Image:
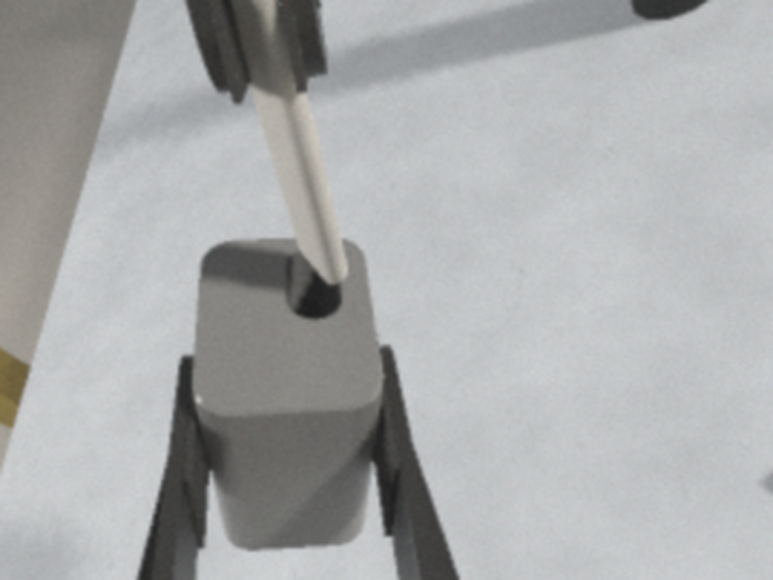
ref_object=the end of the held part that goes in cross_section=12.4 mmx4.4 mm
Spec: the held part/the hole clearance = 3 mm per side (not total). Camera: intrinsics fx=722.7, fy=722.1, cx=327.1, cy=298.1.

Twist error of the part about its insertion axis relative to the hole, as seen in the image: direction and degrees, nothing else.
counterclockwise 30°
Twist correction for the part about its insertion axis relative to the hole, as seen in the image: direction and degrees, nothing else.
clockwise 30°
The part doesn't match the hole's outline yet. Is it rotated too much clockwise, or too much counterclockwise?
It's rotated too much counterclockwise.
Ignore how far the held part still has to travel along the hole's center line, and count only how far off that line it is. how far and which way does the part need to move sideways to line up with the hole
2.5 mm left
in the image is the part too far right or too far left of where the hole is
too far right
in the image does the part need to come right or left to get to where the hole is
left
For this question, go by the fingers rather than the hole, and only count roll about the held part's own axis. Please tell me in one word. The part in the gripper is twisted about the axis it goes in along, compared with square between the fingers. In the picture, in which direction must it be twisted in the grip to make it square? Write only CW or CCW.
CW
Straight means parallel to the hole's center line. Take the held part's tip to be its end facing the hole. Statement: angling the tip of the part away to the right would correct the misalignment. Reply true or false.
false
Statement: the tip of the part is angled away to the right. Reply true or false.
true
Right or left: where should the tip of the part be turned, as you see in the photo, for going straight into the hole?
left
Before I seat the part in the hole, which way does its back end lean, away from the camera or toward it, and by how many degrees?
Toward the camera, by 8 degrees.
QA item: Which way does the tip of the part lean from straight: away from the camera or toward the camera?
The tip leans 8° away from the camera.
